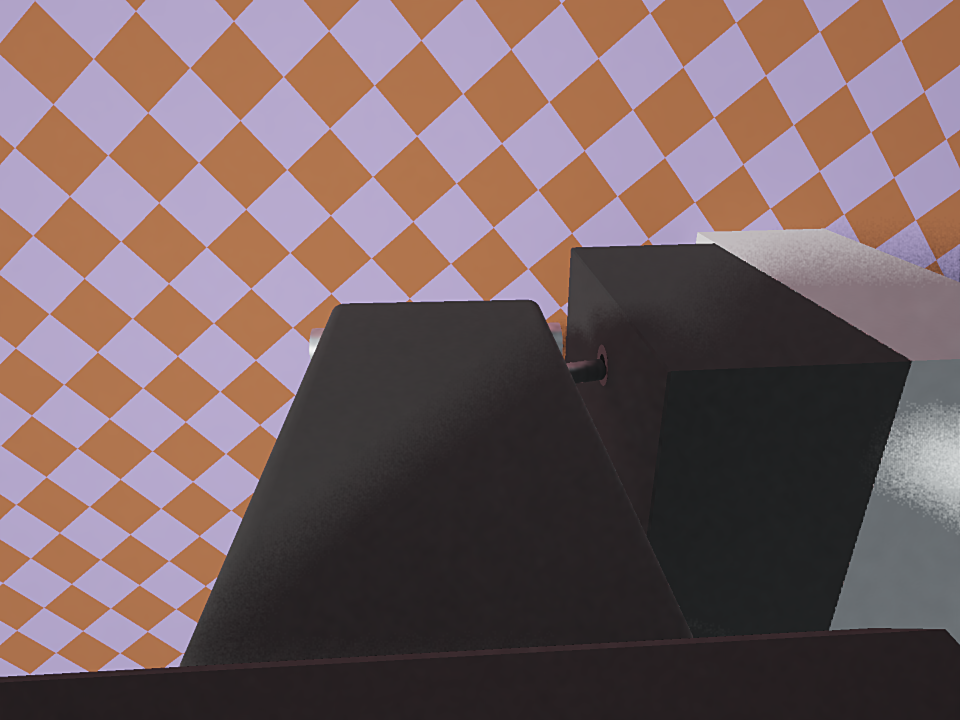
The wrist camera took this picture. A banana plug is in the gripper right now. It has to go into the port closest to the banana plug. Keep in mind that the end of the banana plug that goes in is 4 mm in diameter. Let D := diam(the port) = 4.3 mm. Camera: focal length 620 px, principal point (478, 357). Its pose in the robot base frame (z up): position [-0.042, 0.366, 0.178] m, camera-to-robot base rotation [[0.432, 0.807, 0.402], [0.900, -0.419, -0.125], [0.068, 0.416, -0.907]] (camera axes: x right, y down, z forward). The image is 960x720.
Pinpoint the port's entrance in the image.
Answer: (602, 365)

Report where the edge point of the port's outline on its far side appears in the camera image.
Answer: (599, 365)

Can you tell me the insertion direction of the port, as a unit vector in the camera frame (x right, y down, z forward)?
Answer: [1.00, -0.04, 0.06]

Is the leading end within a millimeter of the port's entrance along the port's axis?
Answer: Yes

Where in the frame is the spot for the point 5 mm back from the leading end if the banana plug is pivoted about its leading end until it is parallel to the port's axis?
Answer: (576, 369)

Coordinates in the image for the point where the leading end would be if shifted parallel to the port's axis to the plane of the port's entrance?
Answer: (605, 368)

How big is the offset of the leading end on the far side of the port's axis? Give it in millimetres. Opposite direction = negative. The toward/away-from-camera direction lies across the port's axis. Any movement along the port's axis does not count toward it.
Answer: -2.1

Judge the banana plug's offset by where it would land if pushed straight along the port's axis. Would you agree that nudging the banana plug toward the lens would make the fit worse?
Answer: Yes

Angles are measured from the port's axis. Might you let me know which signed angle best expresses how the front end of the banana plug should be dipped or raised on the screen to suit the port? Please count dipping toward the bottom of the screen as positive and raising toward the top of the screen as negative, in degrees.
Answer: +5°

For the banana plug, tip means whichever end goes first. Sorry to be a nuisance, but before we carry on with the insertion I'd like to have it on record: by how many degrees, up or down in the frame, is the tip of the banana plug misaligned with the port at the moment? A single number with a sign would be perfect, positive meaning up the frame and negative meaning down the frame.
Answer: +5°

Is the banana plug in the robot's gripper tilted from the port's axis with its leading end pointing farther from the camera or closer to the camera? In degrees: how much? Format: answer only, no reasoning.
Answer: Farther, 15°

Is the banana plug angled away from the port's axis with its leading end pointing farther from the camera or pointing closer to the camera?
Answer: Farther

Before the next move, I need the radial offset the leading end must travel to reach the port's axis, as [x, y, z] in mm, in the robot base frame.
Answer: [0.3, -0.1, -2.2]

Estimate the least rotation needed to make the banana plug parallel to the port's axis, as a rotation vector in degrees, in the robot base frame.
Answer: [14, -7, 2]

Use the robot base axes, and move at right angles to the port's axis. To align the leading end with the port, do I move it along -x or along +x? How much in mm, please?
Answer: +x, 0.3 mm

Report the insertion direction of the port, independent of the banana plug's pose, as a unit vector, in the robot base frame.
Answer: [0.42, 0.91, 0.00]
